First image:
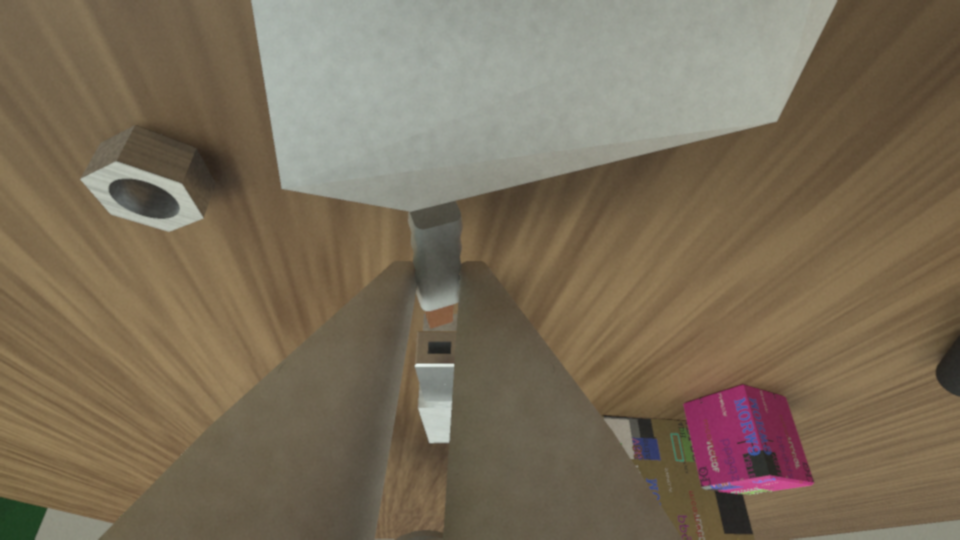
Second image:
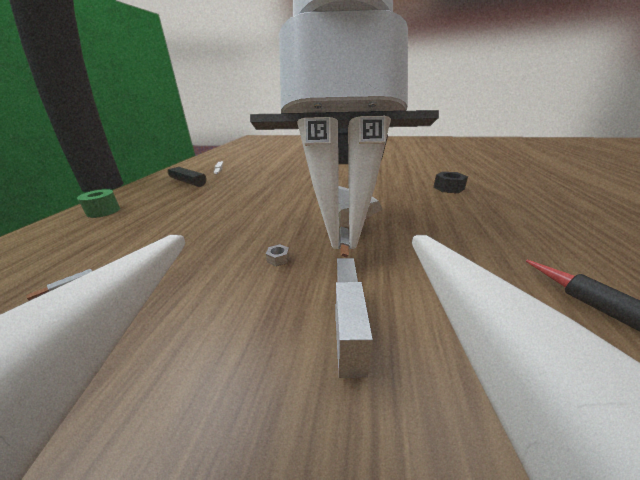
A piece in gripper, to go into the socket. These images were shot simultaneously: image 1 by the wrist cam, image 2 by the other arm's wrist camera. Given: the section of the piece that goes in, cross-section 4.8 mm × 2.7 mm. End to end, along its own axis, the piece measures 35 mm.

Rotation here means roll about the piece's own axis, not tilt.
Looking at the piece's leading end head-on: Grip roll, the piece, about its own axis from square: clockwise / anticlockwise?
clockwise
